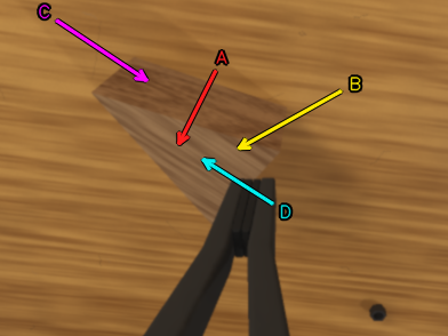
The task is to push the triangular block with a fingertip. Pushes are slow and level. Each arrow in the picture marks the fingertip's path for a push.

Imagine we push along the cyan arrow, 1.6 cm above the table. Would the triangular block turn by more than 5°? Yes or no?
Yes
